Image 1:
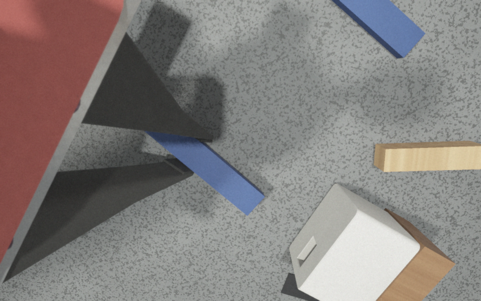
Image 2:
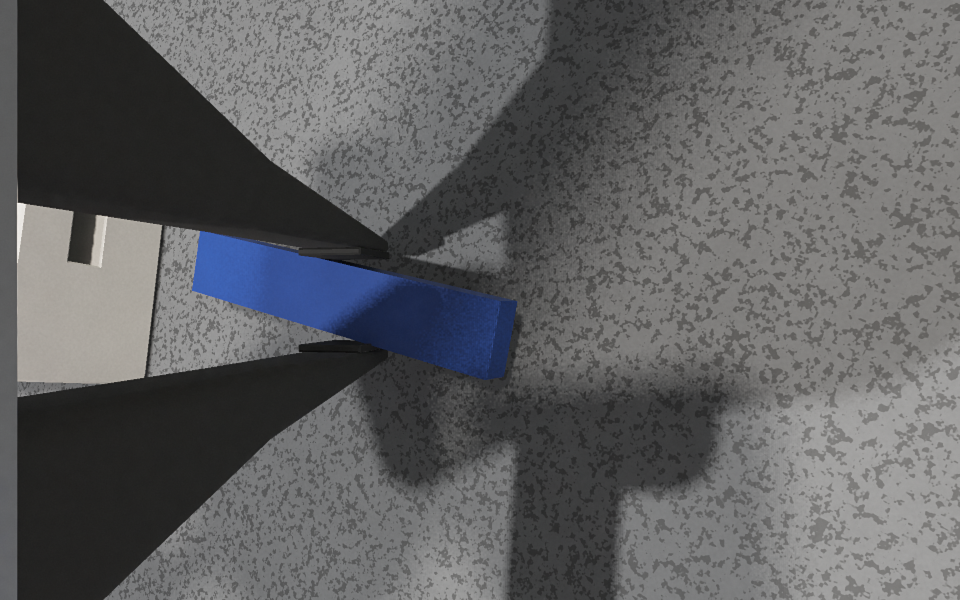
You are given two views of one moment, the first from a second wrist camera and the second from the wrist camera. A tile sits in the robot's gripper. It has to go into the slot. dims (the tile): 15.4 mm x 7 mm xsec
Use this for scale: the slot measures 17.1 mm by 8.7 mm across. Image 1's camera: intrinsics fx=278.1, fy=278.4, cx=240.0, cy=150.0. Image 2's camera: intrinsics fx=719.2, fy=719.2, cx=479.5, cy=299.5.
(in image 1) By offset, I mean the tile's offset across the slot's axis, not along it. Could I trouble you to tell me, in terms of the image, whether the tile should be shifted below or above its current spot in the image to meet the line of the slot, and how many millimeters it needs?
Below, 10 mm
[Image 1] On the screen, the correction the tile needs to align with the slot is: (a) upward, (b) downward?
(b) downward
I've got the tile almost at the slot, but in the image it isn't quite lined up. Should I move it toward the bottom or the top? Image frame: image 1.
bottom
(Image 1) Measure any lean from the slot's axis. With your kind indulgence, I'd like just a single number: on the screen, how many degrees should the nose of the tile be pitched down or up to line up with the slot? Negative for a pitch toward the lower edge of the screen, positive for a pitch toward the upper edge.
+10°
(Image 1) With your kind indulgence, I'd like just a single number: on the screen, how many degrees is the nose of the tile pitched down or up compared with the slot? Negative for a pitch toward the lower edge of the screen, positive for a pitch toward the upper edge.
-10°
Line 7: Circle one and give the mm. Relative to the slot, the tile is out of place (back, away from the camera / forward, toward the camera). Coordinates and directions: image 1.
Back, away from the camera, 5 mm
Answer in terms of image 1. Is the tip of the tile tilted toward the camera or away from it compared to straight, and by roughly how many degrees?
Away from the camera, 5°
